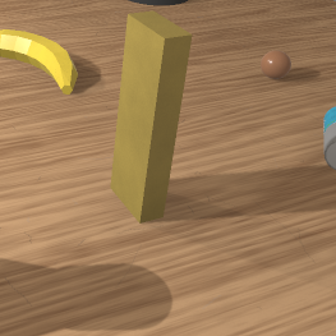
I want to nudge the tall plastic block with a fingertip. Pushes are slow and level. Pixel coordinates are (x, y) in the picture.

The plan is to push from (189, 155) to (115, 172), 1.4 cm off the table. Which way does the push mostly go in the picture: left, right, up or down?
left

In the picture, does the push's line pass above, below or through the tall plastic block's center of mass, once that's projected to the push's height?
Above it

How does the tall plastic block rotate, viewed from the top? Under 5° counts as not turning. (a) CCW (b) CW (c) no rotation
a
